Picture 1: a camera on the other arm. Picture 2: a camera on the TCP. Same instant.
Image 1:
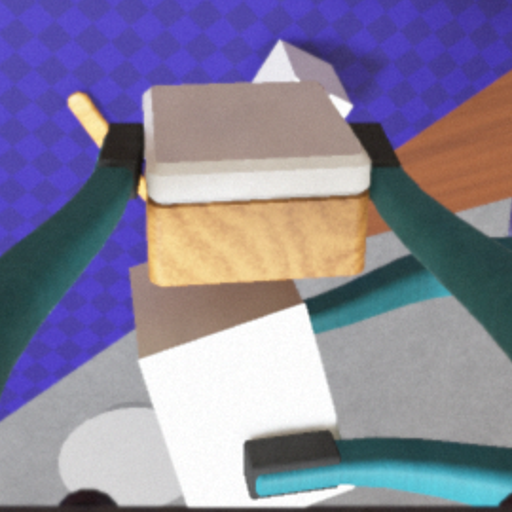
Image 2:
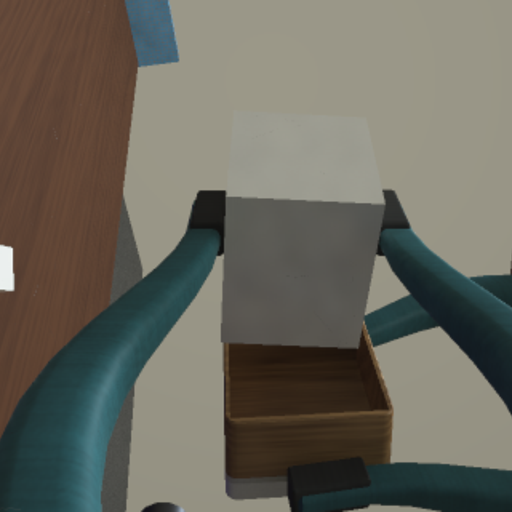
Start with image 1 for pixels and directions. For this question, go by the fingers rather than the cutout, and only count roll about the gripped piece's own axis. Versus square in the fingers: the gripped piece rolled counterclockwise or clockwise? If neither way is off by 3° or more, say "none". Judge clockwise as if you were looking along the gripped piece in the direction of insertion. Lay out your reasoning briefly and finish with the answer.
Across its leading end, its midline runs from (133, 309) to (283, 259)
Square in the fingers, that would run from (133, 309) to (283, 259)
So it's rolled about 0°
Answer: none

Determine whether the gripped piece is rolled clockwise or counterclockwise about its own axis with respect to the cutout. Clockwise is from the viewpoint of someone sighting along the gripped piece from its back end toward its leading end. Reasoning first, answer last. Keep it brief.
Across its leading end, its midline runs from (133, 309) to (283, 259)
Matched to the cutout, that would run from (133, 306) to (284, 262)
So it's rolled about 4° clockwise
Answer: clockwise

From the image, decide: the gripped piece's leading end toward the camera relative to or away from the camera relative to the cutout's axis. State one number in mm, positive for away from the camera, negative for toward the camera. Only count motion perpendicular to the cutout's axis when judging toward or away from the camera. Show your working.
Image 1: leading end at (209, 284), cutout at (244, 223)
Image 2: leading end at (288, 292), cutout at (300, 361)
Let g be the gap along the axis, d the offset away from image 1's camera, and s the offset to the right in image 1
s ≈ -7.5 mm
In image 1 it looks 13.0 mm out along the axis: 0.86 g - 0.51 d - 0.01 s = 13.0
In image 2 it looks -3.7 mm across the axis (right is positive): -0.97 d + 0.25 s = -3.7
Solving: g = 16.1 mm, d = 1.9 mm
Answer: 1.9

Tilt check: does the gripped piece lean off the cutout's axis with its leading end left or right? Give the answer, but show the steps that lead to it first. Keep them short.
Leading end at (209, 284)
30 mm back along its center line: (243, 397)
If it were straight, that would be at (209, 399)
The difference has a component of 34.5 px right
At about 4.43 px/mm, that's 34.5 / 4.43 = 7.8 mm
Its back end leans asin(7.8 / 30) = 15° that way, so its leading end points left
Answer: left
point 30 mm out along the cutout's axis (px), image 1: (243, 345)
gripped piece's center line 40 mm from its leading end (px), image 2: (300, 173)
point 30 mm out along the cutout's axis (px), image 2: (302, 259)
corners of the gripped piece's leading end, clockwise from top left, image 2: (228, 244), (345, 250), (358, 348), (220, 342)
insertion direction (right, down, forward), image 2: [0.00, 0.97, 0.26]
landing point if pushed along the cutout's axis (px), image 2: (287, 344)
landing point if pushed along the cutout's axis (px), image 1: (209, 217)

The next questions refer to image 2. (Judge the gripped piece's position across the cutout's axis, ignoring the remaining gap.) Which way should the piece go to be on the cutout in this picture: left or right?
right

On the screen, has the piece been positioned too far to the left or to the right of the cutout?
It has been positioned too far to the left.
